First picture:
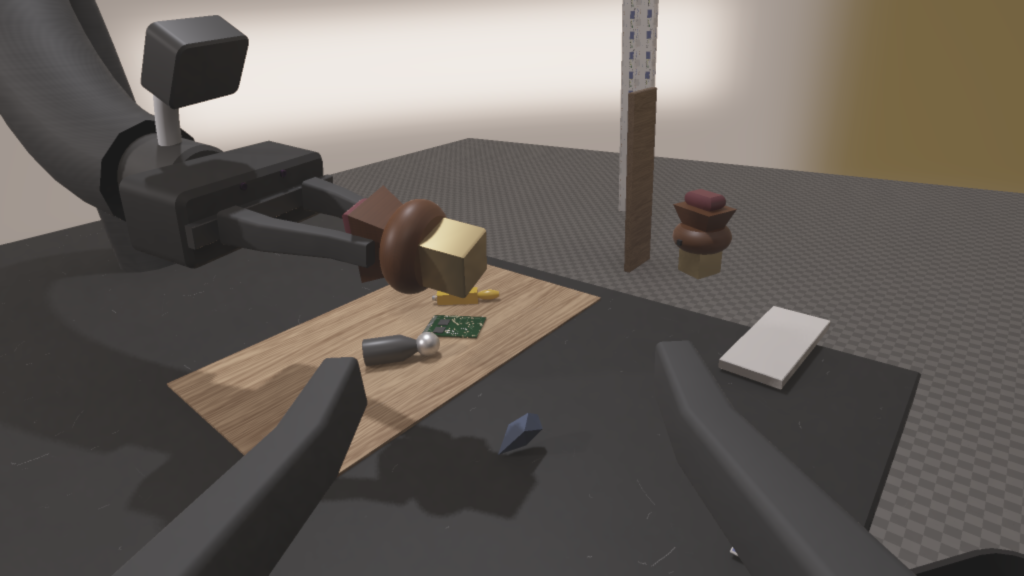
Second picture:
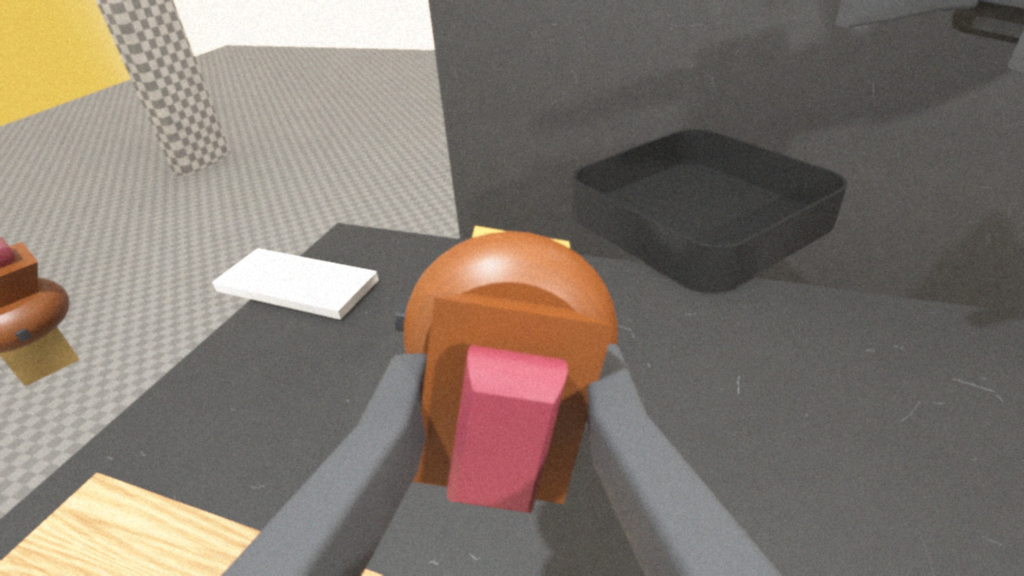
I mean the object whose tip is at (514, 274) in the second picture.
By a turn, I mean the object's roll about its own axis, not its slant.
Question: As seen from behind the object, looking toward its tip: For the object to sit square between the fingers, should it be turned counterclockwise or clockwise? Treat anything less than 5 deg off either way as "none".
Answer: Counterclockwise
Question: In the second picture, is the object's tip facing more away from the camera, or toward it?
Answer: Away
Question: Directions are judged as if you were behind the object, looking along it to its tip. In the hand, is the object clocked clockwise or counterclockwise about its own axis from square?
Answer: Clockwise
